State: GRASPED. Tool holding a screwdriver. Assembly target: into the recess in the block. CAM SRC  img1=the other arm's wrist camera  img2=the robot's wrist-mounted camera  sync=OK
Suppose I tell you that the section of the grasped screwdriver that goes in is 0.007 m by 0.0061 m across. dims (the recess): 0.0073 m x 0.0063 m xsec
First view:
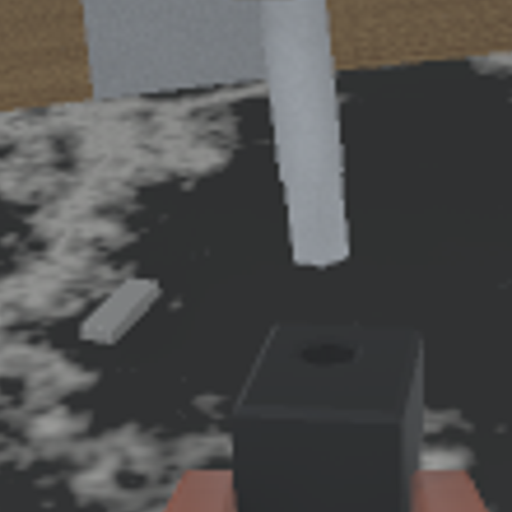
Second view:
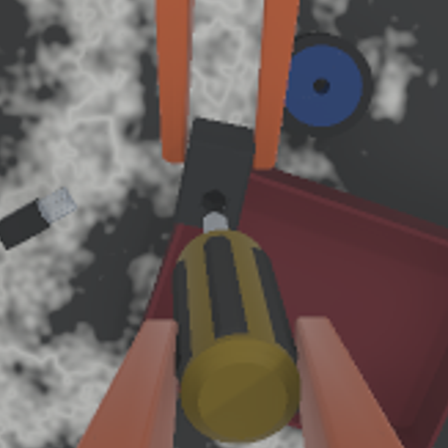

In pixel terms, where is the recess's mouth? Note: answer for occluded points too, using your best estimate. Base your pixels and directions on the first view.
(327, 350)

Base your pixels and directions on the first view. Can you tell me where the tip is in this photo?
(321, 256)

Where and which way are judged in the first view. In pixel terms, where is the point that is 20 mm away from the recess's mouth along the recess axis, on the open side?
(324, 181)

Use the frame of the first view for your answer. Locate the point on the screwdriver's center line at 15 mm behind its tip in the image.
(306, 129)

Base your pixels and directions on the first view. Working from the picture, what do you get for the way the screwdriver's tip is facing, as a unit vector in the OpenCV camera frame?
[0.10, 0.89, 0.43]

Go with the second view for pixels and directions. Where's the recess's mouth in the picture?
(214, 202)

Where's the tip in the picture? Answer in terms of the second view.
(214, 223)

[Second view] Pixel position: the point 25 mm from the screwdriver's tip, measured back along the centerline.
(219, 257)

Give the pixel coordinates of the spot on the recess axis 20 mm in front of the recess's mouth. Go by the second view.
(211, 231)

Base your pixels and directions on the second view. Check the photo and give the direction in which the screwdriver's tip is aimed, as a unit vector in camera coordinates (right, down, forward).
[-0.08, -0.33, 0.94]

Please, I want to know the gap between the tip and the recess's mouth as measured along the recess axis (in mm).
11

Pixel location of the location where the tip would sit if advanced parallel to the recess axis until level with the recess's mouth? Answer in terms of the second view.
(215, 208)

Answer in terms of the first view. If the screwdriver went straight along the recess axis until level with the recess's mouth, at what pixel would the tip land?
(322, 345)

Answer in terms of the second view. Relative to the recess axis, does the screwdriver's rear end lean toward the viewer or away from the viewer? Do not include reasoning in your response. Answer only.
toward

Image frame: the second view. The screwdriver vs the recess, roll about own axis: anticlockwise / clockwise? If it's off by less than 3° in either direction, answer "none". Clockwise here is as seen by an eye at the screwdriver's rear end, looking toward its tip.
anticlockwise

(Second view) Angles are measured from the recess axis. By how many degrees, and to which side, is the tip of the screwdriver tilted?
5° to the left

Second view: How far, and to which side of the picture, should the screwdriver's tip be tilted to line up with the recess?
5° to the right
